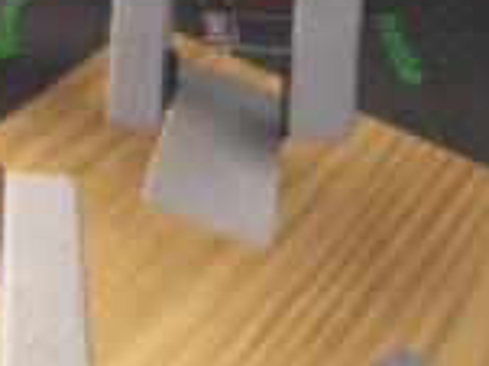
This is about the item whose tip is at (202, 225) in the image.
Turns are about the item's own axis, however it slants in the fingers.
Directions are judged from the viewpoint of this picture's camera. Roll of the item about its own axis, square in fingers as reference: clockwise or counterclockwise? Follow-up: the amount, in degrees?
23° clockwise
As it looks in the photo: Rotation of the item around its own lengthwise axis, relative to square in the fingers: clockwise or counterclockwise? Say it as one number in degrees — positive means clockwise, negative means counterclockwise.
23
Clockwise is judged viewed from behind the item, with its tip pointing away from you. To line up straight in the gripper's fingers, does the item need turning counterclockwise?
no
